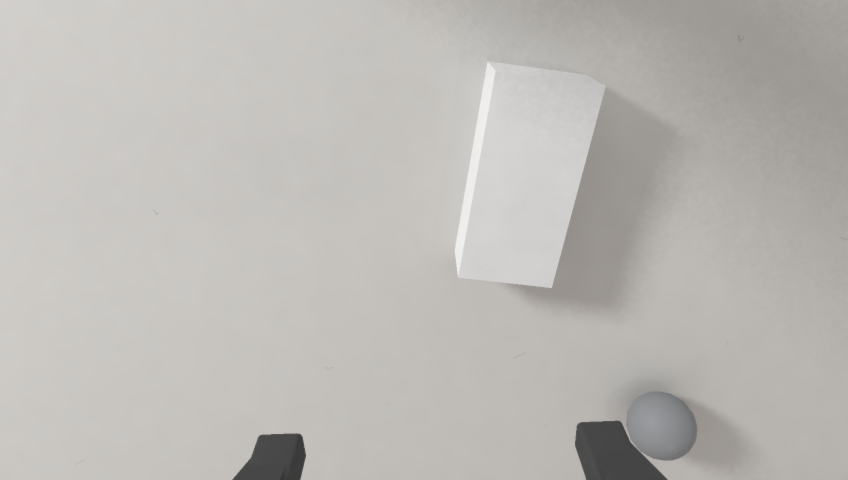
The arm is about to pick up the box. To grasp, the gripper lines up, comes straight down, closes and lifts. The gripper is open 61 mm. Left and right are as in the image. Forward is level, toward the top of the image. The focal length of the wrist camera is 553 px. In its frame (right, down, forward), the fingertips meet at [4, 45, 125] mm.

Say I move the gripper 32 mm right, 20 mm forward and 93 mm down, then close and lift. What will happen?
The fingers miss it, and close on air.

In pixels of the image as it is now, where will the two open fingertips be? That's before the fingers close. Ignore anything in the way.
[436, 206] and [604, 199]

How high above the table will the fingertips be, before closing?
33 mm
